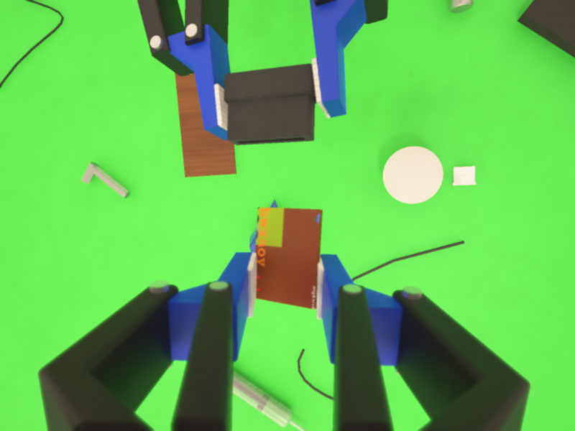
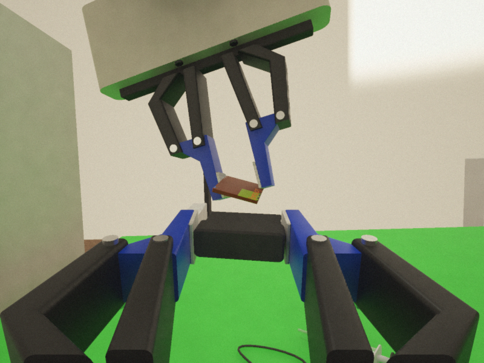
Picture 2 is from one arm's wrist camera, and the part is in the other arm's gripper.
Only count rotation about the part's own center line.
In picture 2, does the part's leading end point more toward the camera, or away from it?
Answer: Toward
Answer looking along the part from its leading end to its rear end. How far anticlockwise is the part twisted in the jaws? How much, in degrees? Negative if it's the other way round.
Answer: -30
